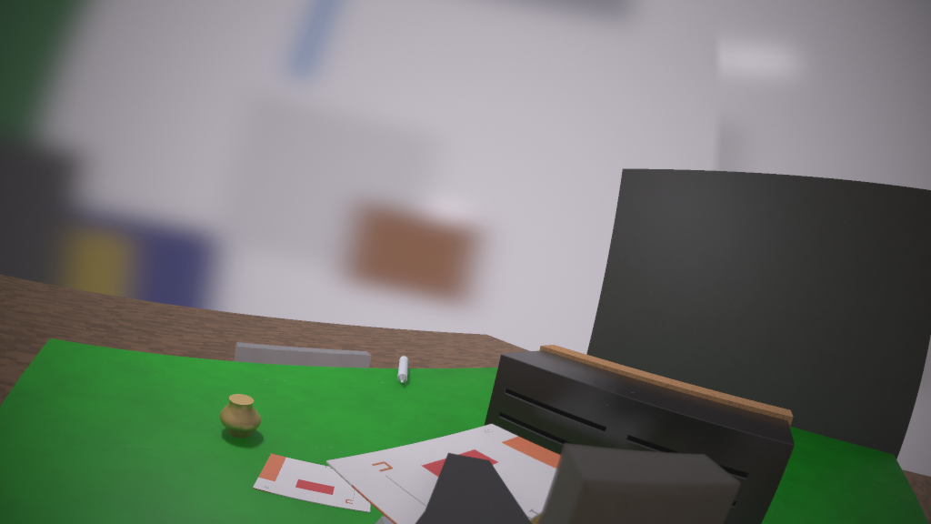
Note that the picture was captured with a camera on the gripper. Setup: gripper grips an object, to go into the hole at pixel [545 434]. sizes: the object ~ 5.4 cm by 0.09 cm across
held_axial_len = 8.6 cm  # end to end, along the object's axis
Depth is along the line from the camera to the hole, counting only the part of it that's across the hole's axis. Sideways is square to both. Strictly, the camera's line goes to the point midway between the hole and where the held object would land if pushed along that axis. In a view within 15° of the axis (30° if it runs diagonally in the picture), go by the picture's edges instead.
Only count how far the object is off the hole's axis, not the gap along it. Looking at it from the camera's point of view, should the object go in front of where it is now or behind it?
behind
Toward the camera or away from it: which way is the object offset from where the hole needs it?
Toward
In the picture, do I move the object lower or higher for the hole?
Move it higher in the picture.
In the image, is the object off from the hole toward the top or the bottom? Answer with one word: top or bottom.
bottom
